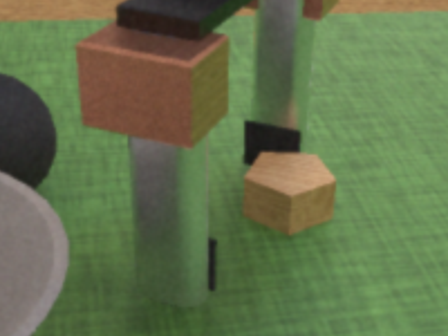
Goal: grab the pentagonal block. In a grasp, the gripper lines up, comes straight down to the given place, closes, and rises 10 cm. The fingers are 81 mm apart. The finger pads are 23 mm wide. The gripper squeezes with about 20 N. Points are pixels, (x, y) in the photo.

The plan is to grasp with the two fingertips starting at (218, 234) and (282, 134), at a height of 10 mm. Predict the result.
It's held firmly, and lifts cleanly.
